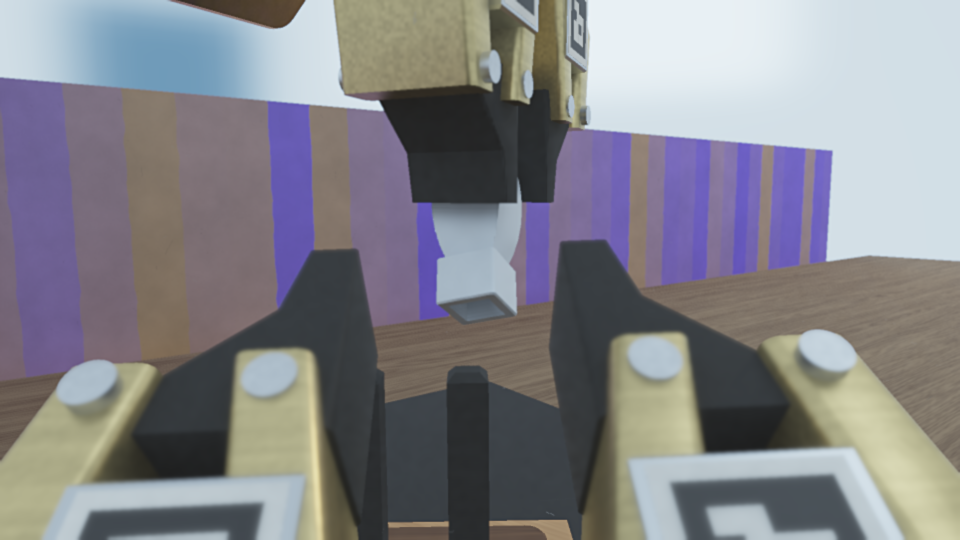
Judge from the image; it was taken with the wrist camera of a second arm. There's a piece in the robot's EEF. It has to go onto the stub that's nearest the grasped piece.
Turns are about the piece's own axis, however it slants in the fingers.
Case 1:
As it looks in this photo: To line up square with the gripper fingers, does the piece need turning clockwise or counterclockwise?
counterclockwise
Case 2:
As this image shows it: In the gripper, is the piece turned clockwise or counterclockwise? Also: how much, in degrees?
clockwise, 4 degrees
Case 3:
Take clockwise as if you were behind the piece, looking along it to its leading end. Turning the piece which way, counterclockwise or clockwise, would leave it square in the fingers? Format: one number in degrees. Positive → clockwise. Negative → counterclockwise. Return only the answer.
4
